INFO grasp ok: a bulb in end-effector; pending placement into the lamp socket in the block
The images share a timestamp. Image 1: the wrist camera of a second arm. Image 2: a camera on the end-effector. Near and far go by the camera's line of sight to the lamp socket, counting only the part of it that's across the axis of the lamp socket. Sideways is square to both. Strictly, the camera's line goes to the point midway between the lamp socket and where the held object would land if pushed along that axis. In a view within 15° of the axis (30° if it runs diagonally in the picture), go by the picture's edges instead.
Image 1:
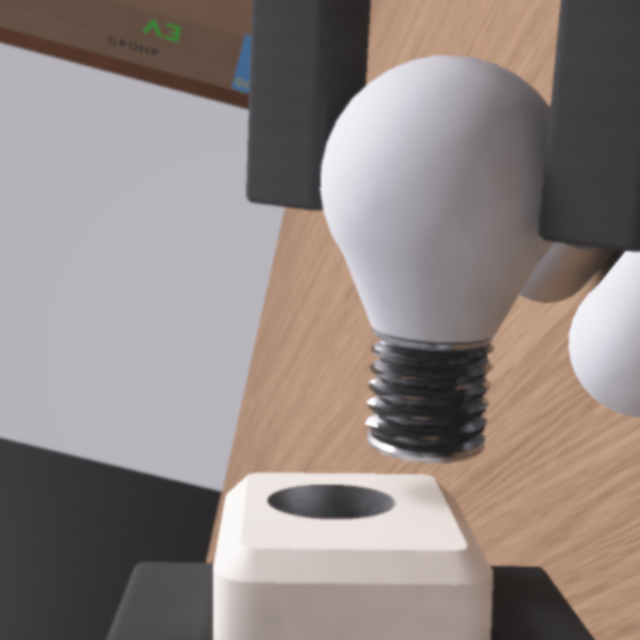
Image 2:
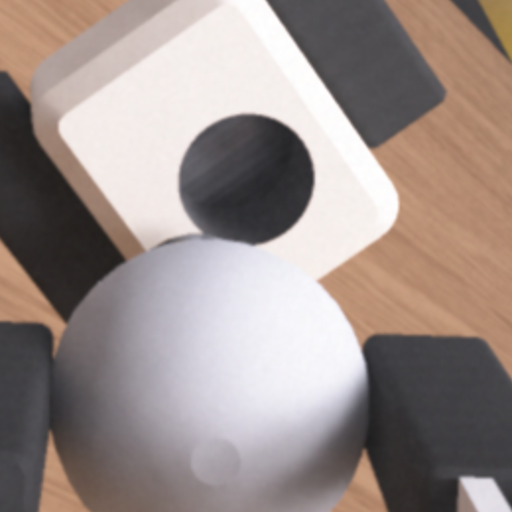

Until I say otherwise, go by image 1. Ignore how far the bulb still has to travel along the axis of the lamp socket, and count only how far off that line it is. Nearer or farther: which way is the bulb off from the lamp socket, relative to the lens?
Farther

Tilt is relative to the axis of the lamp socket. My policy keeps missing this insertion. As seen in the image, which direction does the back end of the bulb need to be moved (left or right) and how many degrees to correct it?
Left, 2 degrees

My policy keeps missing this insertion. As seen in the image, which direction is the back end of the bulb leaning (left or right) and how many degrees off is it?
Right, 2 degrees

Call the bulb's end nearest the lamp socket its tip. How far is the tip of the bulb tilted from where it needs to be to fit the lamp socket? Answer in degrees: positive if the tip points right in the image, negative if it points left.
-2°

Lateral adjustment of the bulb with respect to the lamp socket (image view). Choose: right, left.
Left

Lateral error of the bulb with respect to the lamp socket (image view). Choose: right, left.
Right

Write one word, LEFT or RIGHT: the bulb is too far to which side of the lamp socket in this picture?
RIGHT

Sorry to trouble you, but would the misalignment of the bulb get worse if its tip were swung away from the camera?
Yes
